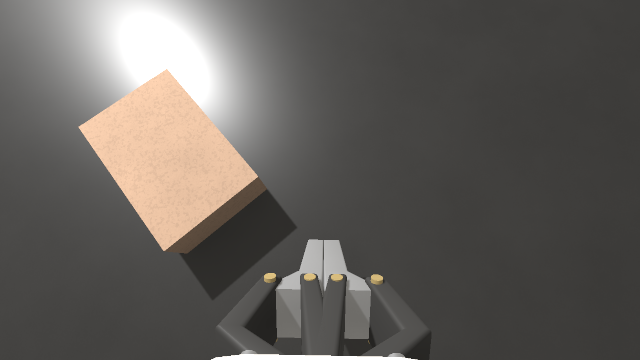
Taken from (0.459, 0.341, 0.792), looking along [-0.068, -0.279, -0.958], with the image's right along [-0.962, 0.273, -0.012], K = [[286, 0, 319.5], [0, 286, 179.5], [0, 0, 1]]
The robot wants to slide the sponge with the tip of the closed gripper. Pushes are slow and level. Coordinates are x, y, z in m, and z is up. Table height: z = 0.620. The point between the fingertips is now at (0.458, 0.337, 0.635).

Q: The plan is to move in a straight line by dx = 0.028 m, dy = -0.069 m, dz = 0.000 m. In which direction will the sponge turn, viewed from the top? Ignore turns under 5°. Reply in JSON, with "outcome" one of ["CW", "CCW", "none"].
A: {"outcome": "CCW"}
